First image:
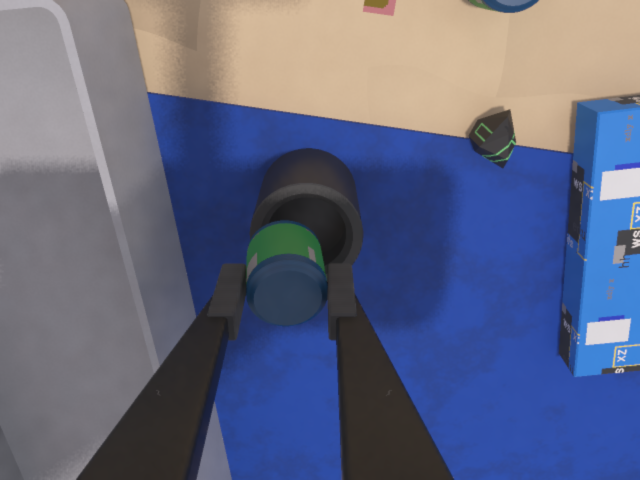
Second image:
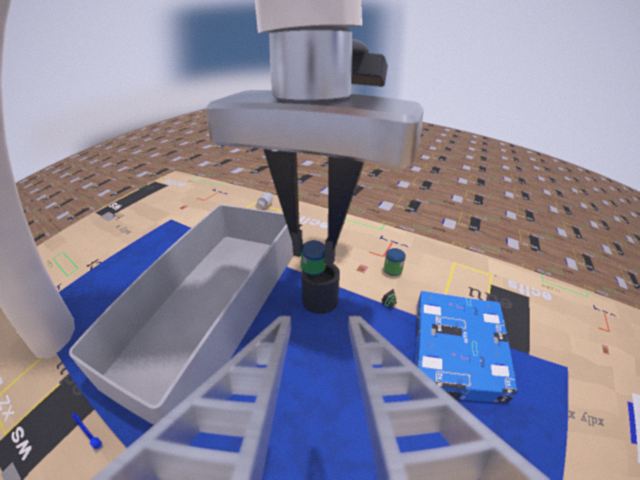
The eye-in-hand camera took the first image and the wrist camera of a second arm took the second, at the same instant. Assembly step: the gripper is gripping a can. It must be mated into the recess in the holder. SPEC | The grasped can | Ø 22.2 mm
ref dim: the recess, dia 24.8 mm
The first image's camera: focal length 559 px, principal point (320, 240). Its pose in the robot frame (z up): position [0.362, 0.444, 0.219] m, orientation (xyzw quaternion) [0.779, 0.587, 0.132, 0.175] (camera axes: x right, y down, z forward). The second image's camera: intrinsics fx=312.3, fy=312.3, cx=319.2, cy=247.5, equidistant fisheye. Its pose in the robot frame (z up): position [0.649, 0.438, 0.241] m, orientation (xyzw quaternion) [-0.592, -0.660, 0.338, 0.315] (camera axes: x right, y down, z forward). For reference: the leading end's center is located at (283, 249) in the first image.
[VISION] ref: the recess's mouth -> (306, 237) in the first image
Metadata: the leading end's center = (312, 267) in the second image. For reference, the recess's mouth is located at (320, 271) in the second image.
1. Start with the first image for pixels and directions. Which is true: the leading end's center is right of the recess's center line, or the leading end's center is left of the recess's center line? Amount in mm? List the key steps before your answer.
Leading end at (283, 249), recess at (306, 237)
Gap along the axis ≈ 3.9 mm
Pushed straight in, it lands at (284, 243)
Its miss has a component of 21.3 px left
Scale that way ≈ 3.23 px/mm
Offset = 21.3 / 3.23 = 6.6 mm
Answer: 6.6 mm left
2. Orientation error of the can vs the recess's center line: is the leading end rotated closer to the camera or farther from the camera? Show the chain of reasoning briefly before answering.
If it were straight, the can would be seen about 26° from end-on
It's seen about 32° from end-on
Its tail end leans 32 - 26 = 6° farther from the camera, so its leading end points closer to the camera
Answer: closer
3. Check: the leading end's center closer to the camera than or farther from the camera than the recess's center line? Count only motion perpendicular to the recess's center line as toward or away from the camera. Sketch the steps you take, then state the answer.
The first image: leading end at (283, 249), recess at (306, 237)
The second image: leading end at (312, 267), recess at (320, 271)
Let g be the gap along the axis, d the offset away from the first image's camera, and s the offset to the right in the first image
s ≈ -6.6 mm
In the first image it looks 4.0 mm out along the axis: 0.42 g + 0.91 d + 0.04 s = 4.0
In the second image it looks 3.3 mm out along the axis: 0.77 g - 0.57 d - 0.28 s = 3.3
Solving: g = 4.0 mm, d = 2.8 mm
Answer: farther
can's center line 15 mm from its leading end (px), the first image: (286, 277)
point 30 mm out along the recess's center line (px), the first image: (304, 285)
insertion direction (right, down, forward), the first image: [0.00, -0.43, 0.90]
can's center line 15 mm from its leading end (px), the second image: (313, 255)
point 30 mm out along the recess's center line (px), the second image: (321, 244)
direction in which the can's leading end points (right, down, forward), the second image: [-0.07, 0.74, 0.67]
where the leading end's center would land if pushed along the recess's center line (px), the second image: (312, 271)
